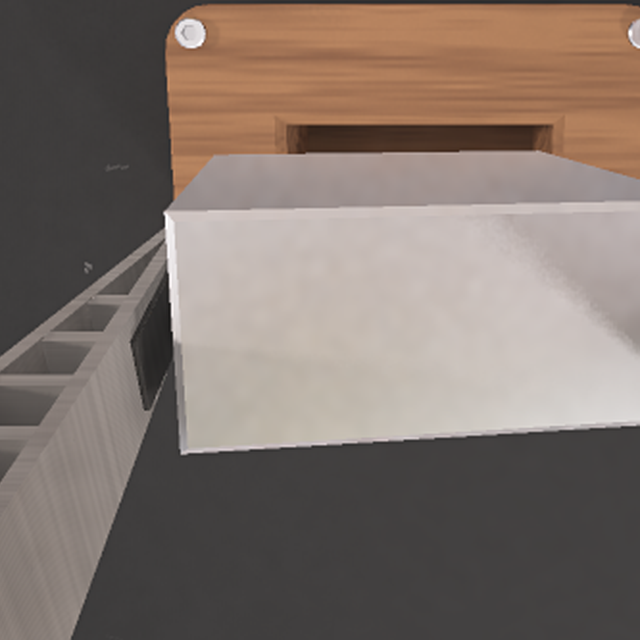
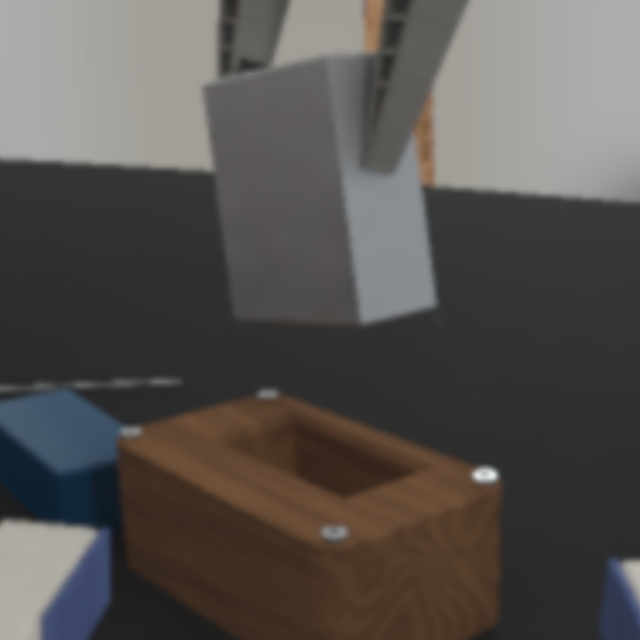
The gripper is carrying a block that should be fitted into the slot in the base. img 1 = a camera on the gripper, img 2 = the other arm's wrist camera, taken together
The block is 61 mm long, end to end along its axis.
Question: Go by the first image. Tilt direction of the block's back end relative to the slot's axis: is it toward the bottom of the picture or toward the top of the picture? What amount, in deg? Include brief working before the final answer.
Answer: Leading end at [381, 224]
50 mm back along its center line: [431, 298]
If it were straight, that would be at [357, 297]
The difference has a component of 2.7 px toward the bottom of the picture
At about 9.16 px/mm, that's 2.7 / 9.16 = 0.3 mm
Its back end leans asin(0.3 / 50) = 0° that way
So: 0°
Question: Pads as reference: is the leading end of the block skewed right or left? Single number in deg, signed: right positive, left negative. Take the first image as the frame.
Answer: -9
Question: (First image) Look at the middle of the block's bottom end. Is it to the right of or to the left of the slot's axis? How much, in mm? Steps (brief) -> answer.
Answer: Leading end at [381, 224], slot at [419, 188]
Gap along the axis ≈ 36.8 mm
Pushed straight in, it lands at [390, 195]
Its miss has a component of 29.2 px left
Scale that way ≈ 4.97 px/mm
Offset = 29.2 / 4.97 = 5.9 mm
So: Left, 5.9 mm
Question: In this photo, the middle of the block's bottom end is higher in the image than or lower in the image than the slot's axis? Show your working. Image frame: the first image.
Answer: Leading end at [381, 224], slot at [419, 188]
Gap along the axis ≈ 36.8 mm
Pushed straight in, it lands at [390, 195]
Its miss has a component of 7.3 px toward the bottom of the picture
Scale that way ≈ 4.97 px/mm
Offset = 7.3 / 4.97 = 1.5 mm
So: Lower
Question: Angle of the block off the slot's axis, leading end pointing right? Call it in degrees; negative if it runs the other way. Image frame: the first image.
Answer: -9
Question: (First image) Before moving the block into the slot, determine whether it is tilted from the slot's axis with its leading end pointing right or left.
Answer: Left
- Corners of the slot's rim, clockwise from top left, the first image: [284, 124], [554, 124], [550, 250], [288, 250]
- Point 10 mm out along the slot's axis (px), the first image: [419, 194]
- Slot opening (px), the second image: [317, 451]
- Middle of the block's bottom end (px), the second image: [331, 315]
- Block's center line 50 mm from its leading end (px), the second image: [304, 111]
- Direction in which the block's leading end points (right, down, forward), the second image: [0.13, 0.98, 0.11]
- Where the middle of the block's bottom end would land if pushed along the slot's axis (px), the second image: [336, 455]
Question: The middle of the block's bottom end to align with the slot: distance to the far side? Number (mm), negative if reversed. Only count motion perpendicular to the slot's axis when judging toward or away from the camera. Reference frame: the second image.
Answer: 3.7
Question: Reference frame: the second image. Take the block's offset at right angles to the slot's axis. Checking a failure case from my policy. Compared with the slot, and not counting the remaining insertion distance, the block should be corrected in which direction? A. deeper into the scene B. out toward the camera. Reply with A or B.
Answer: A
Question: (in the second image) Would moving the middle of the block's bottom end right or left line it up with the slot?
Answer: Left
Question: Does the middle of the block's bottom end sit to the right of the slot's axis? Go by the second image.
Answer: Yes
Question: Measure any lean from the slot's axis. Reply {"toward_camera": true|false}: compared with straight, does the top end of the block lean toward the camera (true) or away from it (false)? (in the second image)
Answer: {"toward_camera": false}
